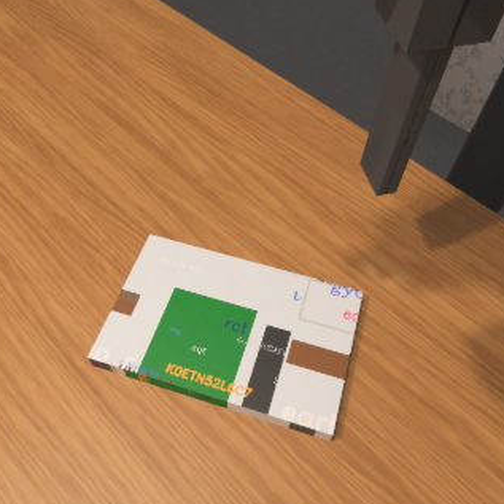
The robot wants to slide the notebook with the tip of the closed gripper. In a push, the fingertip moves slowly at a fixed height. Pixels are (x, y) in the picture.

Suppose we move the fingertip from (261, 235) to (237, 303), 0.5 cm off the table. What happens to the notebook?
It slides along with almost no turn.
